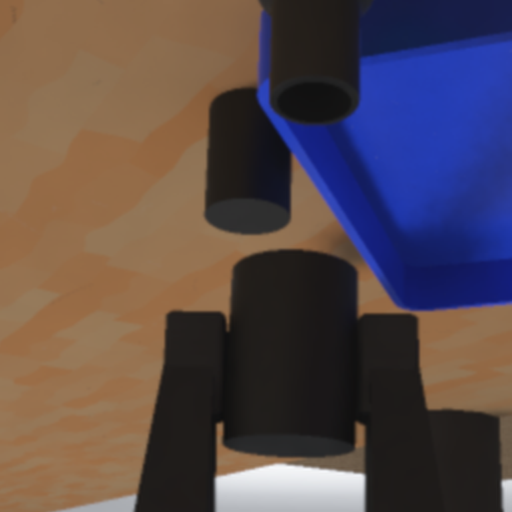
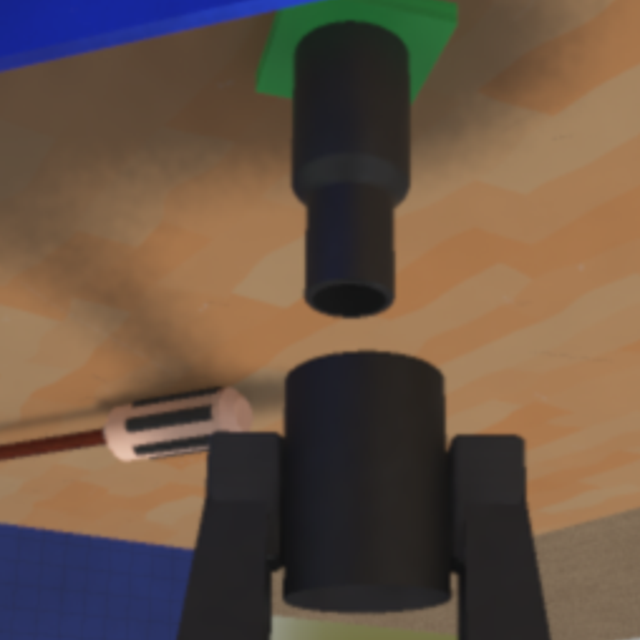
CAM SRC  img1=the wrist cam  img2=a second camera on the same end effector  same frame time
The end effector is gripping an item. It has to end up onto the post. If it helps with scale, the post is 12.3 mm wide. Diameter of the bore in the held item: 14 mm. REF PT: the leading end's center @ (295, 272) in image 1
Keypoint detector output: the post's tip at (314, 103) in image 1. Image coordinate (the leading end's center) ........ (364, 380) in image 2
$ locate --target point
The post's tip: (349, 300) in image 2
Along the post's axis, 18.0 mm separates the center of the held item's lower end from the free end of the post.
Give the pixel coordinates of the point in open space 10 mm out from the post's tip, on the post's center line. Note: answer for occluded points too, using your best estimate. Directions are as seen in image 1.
(313, 170)

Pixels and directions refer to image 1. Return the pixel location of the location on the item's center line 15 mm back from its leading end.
(291, 370)

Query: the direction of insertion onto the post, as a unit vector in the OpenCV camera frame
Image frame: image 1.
[0.02, -0.96, 0.26]

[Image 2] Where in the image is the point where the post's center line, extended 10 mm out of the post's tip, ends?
(348, 369)

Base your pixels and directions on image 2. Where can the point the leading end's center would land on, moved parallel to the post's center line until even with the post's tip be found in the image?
(365, 241)

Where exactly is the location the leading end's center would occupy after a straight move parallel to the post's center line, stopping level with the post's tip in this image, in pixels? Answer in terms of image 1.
(297, 162)

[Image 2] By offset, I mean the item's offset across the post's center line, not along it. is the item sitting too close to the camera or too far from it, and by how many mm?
too close to the camera, 16.7 mm

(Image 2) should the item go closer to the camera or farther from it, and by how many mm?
farther from the camera, 16.7 mm
